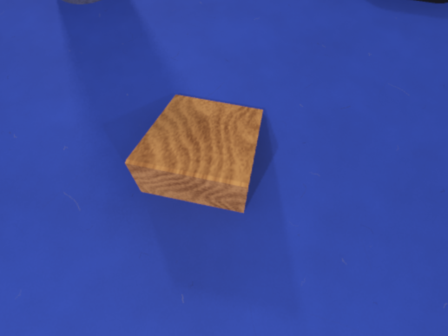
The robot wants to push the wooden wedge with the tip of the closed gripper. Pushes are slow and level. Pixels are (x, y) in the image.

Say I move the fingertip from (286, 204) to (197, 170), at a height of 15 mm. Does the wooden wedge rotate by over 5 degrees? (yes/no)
yes
